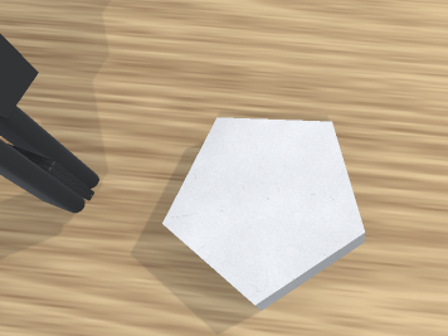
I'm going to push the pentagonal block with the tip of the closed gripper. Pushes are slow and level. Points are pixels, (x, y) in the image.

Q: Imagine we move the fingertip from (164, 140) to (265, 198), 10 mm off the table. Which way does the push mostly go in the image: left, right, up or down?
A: right

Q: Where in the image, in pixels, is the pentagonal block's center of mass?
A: (269, 202)

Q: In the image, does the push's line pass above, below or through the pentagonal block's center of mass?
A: Through it

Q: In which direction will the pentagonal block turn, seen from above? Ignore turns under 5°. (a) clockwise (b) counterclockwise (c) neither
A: c
